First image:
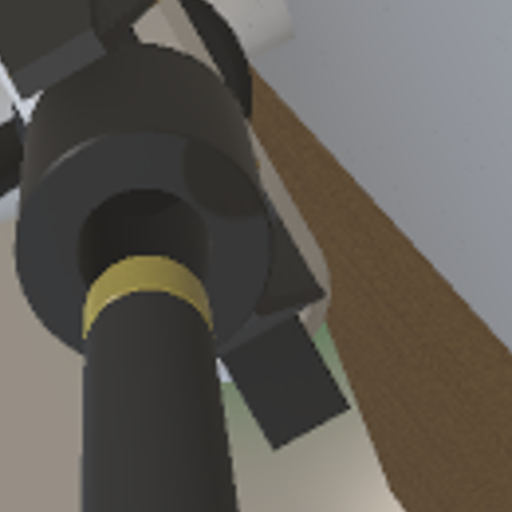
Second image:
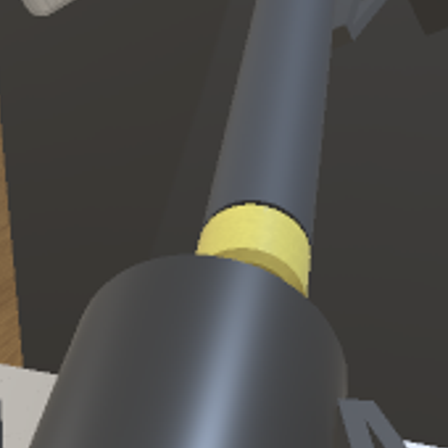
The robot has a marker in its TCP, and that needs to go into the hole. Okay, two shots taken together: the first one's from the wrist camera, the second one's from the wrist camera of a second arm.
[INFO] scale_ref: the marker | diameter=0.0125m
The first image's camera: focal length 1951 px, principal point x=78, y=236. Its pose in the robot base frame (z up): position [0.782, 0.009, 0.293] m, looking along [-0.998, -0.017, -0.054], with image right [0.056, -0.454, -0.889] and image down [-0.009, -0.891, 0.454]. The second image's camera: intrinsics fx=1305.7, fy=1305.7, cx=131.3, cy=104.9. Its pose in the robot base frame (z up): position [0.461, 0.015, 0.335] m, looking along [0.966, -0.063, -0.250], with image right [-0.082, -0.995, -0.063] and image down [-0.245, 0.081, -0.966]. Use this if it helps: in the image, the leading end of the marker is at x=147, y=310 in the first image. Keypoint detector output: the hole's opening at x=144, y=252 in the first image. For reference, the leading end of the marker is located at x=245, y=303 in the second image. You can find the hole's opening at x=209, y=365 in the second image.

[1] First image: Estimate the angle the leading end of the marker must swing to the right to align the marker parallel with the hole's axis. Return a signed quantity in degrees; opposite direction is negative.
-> 0
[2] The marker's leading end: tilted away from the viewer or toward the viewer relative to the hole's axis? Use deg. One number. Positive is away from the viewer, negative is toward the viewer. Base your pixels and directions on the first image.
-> 3
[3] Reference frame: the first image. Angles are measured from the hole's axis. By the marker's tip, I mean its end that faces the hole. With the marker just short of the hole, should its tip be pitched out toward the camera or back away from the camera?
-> Out toward the camera
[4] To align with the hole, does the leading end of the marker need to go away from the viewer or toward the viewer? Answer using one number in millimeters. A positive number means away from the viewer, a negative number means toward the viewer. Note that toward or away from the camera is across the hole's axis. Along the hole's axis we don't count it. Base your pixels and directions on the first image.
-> -3
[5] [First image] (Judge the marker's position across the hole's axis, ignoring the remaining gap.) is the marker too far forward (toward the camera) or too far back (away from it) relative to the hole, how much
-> too far back, 3 mm
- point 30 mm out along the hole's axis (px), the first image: x=152, y=375
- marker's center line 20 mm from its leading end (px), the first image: x=151, y=389
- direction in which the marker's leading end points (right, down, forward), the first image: [0.01, -0.32, 0.95]
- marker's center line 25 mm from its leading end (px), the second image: x=265, y=183
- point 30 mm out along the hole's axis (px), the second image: x=250, y=206
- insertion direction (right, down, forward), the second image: [-0.21, 0.46, -0.86]
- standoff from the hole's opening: 9 mm
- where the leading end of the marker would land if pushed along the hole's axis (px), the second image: x=232, y=358
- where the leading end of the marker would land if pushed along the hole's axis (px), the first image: x=144, y=275
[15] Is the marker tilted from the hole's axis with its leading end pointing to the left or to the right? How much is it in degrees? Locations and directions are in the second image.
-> 2° right
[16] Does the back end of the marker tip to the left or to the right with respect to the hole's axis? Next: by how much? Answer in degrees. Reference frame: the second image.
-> 2° left
